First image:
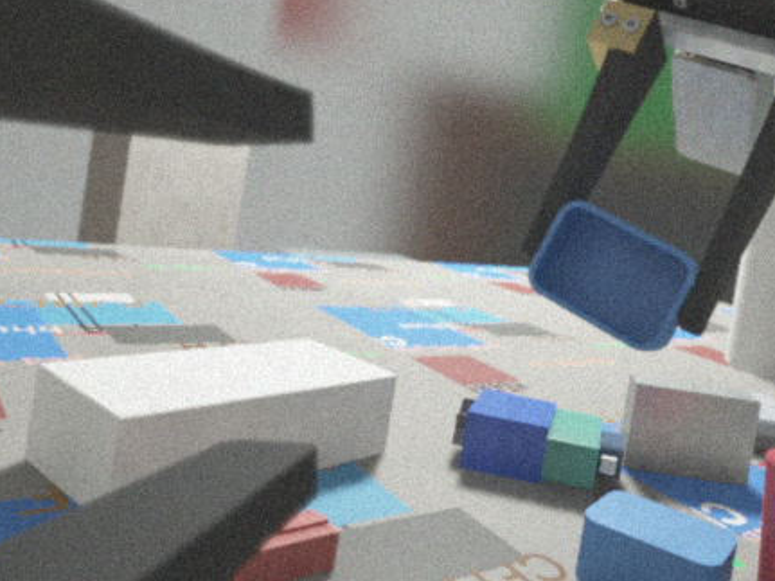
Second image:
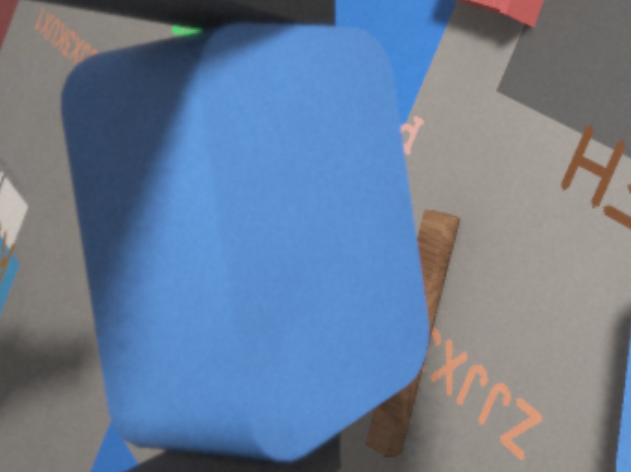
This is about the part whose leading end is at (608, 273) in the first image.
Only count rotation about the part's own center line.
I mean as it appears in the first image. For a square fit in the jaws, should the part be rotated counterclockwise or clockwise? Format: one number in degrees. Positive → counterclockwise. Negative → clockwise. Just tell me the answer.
5.6

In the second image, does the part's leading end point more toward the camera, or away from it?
away

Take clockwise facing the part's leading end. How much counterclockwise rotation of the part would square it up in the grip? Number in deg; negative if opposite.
5.6

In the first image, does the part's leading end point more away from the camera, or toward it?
toward

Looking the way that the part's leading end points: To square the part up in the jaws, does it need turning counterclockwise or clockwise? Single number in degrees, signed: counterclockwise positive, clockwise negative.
-5.6

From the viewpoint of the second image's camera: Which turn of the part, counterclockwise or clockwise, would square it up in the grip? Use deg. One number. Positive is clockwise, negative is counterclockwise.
5.6
